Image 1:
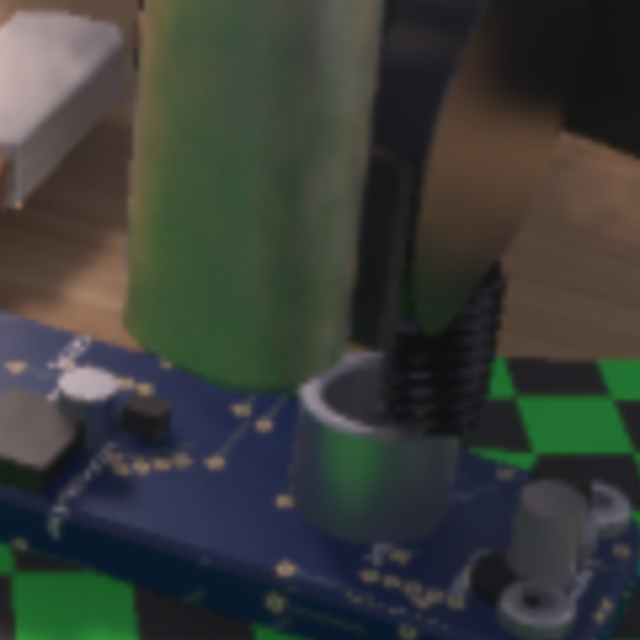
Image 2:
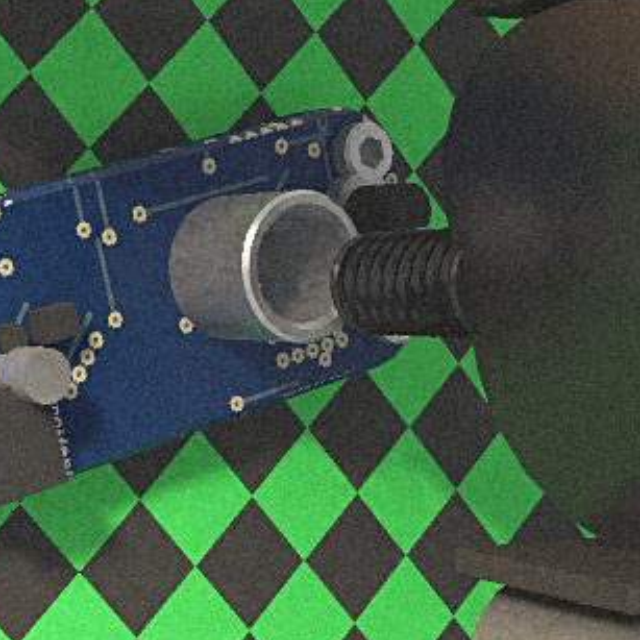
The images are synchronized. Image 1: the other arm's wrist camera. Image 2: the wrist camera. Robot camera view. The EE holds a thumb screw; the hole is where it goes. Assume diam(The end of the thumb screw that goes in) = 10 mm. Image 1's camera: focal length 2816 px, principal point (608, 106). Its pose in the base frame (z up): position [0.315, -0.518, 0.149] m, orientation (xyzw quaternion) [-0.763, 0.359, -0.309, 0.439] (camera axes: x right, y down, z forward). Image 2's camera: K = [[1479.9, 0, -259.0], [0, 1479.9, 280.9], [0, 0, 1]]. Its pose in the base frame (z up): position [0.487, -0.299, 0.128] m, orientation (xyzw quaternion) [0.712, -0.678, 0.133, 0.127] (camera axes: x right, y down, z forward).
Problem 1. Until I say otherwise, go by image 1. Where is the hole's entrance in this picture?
(383, 393)
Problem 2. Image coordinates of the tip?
(430, 410)
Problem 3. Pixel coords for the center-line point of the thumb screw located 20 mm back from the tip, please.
(460, 208)
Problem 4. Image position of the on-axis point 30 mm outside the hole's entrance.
(427, 90)
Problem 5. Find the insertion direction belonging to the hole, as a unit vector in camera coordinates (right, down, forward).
[-0.16, 0.89, 0.42]
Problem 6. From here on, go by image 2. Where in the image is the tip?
(368, 283)
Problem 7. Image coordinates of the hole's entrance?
(307, 266)
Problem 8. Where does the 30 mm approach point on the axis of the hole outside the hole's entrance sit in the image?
(592, 262)
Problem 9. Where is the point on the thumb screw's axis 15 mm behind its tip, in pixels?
(500, 282)
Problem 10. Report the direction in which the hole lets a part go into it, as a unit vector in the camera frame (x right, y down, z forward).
[-0.36, 0.00, 0.93]
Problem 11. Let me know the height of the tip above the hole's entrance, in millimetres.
1.6
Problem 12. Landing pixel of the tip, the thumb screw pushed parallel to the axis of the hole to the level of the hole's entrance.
(355, 283)
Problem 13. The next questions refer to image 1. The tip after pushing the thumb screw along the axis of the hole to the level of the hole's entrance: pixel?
(427, 426)
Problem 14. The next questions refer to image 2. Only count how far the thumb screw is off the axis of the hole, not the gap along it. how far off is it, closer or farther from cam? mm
farther, 5.8 mm
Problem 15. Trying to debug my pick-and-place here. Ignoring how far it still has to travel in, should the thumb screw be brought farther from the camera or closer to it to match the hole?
Closer
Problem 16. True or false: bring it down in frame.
False
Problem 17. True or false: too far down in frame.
True
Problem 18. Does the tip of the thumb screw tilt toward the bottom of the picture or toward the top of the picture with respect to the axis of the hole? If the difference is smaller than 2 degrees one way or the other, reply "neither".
neither
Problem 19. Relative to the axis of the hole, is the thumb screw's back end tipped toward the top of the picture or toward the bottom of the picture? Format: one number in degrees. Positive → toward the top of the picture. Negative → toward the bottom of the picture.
0
